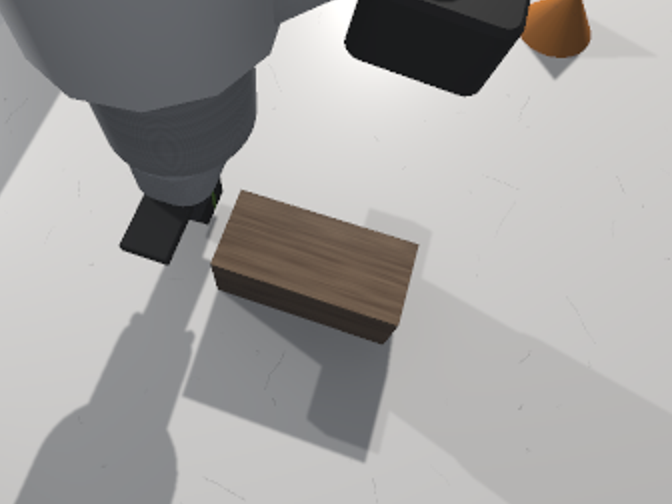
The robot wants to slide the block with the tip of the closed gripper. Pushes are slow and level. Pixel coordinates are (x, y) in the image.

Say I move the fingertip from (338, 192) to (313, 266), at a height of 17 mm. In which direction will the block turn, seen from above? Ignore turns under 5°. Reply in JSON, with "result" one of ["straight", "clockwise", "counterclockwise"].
{"result": "straight"}
